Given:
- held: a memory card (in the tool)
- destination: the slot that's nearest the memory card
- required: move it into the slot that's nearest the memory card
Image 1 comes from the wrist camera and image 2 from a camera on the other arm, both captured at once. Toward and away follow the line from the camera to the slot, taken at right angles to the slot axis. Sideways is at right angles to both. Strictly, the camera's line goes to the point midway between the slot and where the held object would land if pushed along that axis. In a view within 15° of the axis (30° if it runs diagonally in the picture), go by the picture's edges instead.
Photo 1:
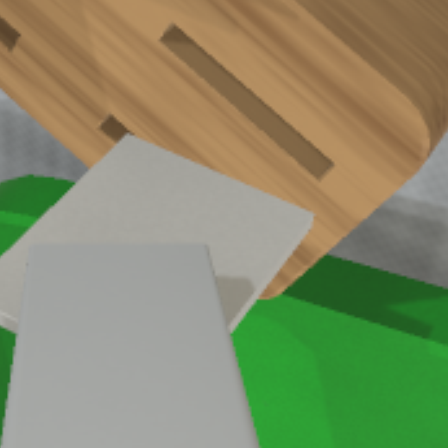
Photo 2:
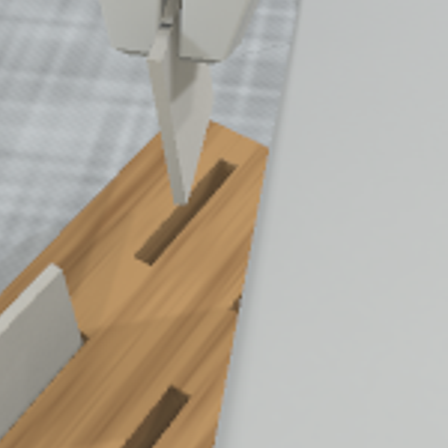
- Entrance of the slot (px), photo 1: [244, 101]
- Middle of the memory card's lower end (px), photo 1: [217, 178]
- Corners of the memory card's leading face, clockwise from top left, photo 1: [128, 132], [315, 212], [312, 226], [127, 146]
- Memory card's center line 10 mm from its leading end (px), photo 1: [174, 226]
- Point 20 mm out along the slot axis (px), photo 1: [157, 195]
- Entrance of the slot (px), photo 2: [187, 209]
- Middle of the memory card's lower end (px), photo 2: [195, 150]
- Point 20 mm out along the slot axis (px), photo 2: [178, 133]
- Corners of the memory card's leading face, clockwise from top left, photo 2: [202, 100], [214, 101], [186, 205], [174, 205]
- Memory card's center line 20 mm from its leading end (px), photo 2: [181, 64]
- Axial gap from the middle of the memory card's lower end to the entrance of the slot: 12.1 mm
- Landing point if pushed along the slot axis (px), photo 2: [199, 195]
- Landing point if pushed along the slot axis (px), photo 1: [267, 122]
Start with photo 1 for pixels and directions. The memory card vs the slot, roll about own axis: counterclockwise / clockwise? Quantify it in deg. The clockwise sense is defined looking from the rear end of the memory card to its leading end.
Counterclockwise, 25°
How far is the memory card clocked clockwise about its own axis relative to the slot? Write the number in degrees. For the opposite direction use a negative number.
-25
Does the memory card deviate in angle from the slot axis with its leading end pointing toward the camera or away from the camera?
Away
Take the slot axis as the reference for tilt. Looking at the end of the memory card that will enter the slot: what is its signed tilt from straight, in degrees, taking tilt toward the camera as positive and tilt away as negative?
-3°
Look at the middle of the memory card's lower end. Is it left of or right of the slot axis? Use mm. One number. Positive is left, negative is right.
-3.6
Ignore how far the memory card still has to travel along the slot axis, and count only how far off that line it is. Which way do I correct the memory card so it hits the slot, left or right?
left
